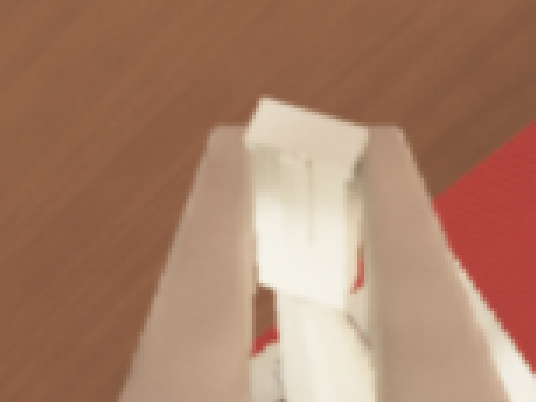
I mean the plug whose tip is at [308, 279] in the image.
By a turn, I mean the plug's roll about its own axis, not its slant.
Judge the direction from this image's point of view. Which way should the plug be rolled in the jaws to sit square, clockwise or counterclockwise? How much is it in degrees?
20° counterclockwise
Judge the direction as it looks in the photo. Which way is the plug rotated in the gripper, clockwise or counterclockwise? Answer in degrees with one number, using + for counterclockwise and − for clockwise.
-20
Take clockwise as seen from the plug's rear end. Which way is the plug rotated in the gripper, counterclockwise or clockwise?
clockwise
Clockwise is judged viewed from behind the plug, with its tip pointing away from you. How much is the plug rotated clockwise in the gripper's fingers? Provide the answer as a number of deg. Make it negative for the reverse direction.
20
